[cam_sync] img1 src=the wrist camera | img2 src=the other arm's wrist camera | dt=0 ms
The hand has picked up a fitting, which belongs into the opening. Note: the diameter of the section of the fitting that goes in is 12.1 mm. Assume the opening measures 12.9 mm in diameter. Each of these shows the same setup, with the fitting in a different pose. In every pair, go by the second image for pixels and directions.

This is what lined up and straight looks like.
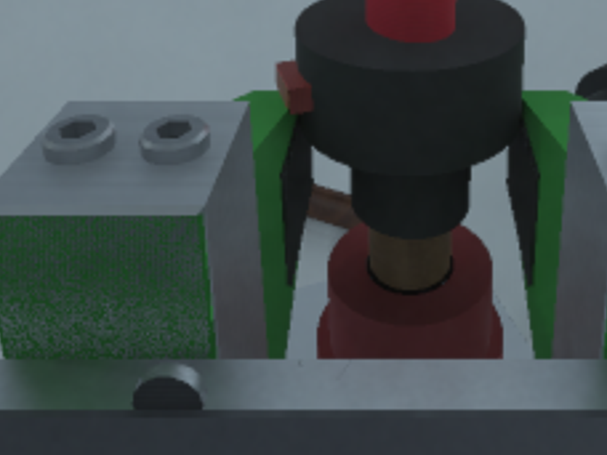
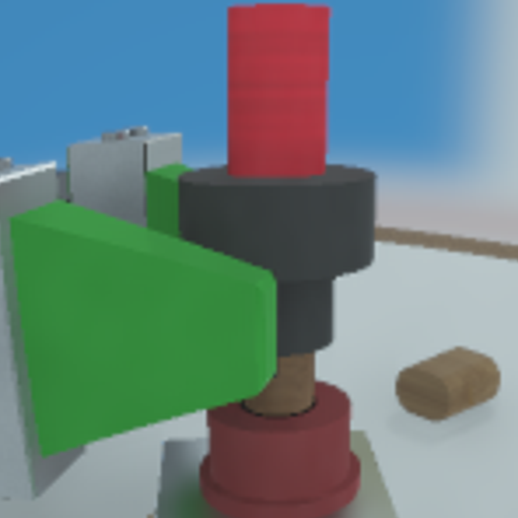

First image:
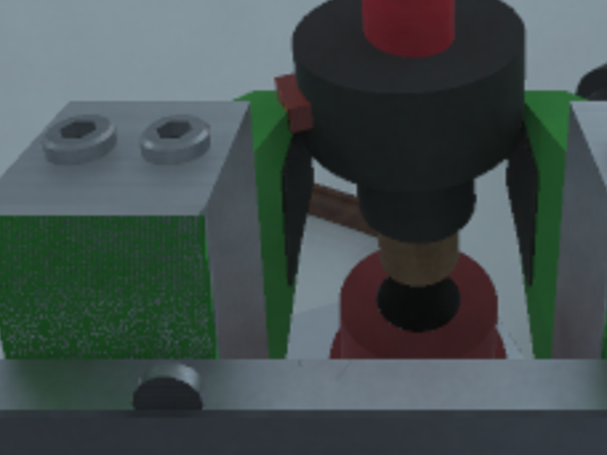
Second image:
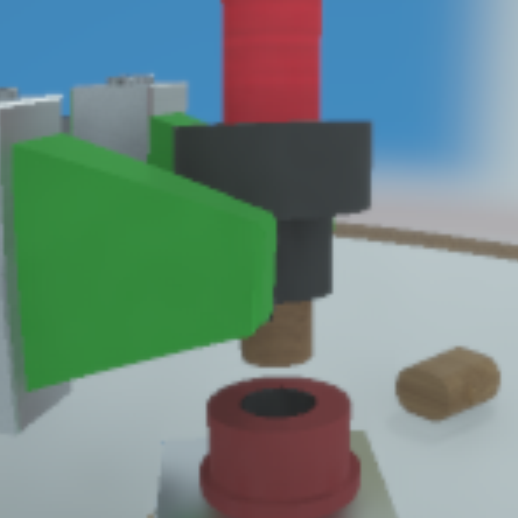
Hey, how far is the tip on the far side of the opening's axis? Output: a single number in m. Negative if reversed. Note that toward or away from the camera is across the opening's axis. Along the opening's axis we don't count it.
-0.0001
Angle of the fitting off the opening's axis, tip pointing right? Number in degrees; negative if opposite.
1
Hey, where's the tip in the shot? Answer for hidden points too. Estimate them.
[277, 357]

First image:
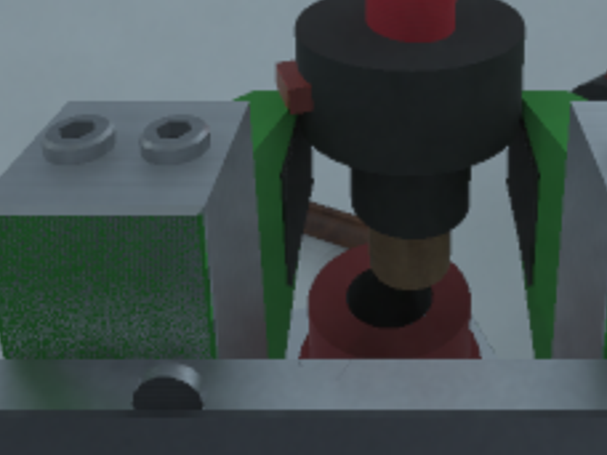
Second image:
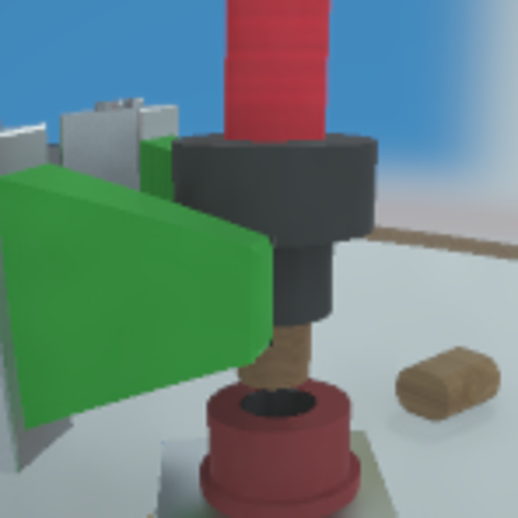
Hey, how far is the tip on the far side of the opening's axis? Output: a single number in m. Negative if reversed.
-0.0030
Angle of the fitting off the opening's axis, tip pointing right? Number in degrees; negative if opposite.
-1
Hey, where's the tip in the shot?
[273, 376]
